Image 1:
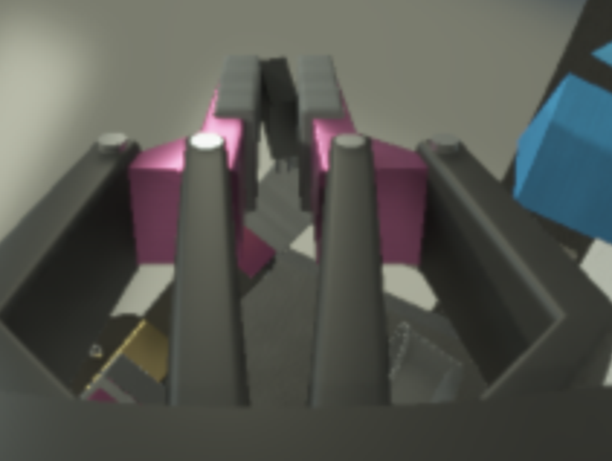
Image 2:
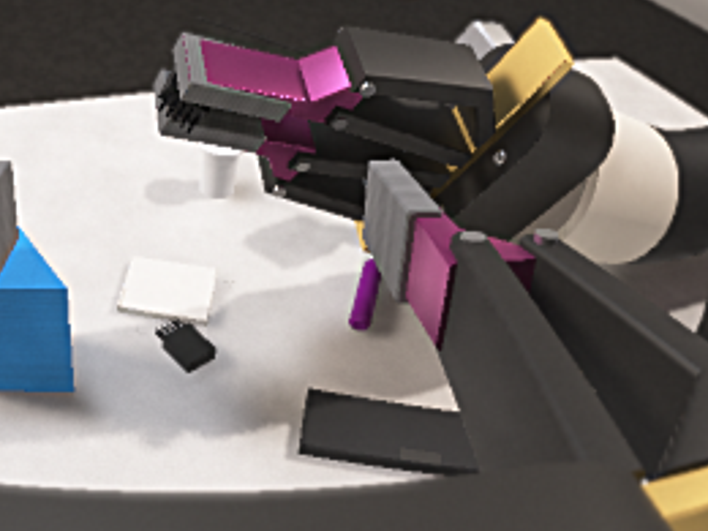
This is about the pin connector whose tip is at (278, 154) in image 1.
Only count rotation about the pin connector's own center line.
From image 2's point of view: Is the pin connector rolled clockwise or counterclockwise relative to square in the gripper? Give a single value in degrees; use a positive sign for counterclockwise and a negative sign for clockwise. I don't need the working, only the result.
-11

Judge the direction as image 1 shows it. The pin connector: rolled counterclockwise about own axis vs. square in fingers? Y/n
yes

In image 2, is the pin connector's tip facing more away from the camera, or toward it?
toward

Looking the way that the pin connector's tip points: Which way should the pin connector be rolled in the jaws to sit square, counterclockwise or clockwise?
clockwise

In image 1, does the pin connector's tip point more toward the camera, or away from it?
away
